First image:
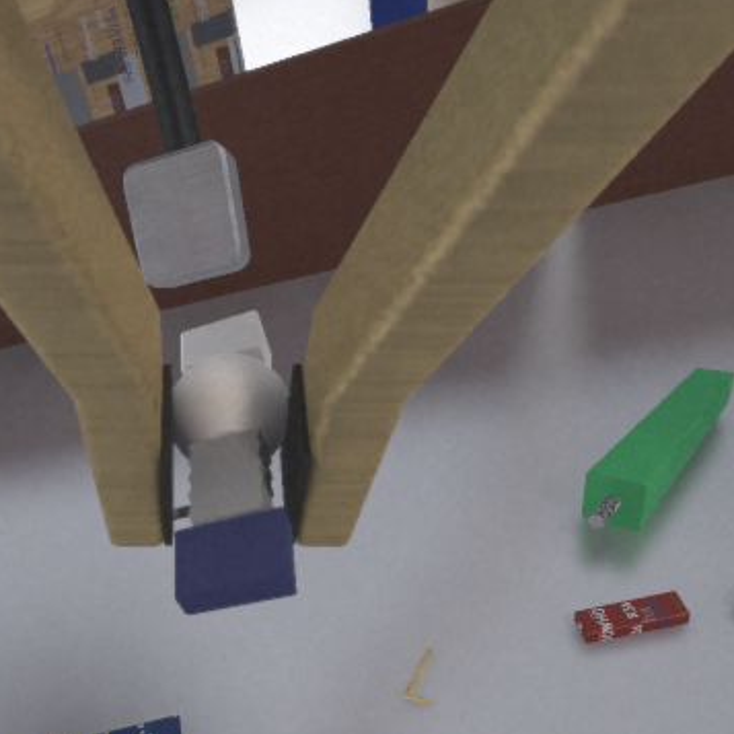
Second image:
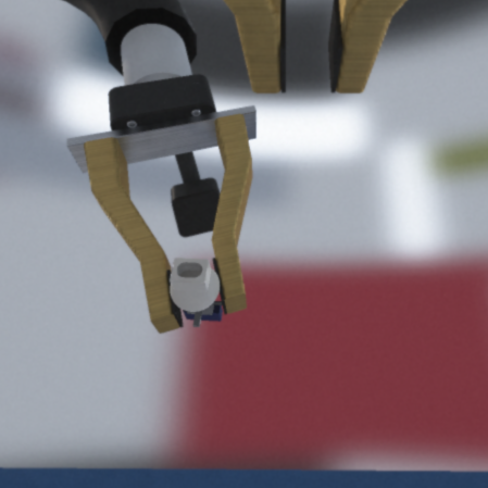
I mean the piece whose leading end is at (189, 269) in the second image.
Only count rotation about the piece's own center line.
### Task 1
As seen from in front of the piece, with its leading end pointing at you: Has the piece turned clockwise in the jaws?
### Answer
yes
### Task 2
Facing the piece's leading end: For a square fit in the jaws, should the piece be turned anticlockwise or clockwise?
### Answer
anticlockwise
